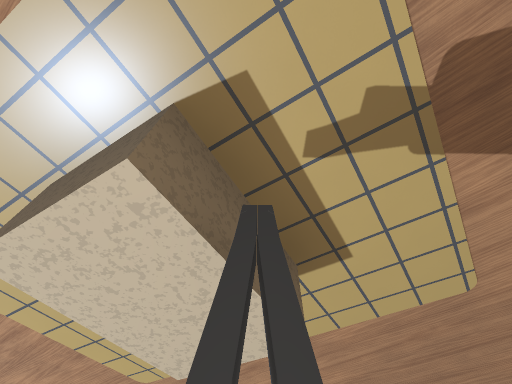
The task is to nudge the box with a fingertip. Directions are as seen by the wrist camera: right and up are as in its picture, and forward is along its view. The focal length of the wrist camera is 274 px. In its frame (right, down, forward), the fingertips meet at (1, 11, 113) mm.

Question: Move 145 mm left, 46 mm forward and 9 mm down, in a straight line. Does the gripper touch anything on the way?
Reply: Yes

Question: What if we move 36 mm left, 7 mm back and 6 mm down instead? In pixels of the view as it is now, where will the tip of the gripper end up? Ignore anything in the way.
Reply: (164, 234)

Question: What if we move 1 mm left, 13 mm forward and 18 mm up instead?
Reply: (254, 177)

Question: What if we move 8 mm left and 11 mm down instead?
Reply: (236, 245)

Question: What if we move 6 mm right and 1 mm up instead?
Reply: (271, 216)
